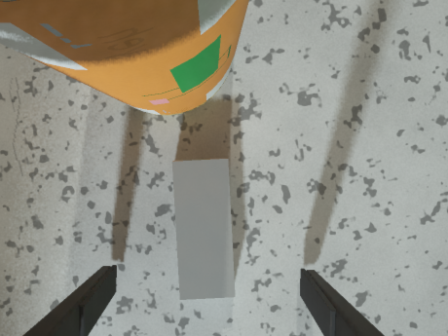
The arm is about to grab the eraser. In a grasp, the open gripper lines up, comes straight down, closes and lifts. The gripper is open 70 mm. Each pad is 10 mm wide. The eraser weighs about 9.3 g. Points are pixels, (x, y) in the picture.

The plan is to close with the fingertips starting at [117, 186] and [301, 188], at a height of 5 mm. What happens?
It's held firmly, and lifts cleanly.
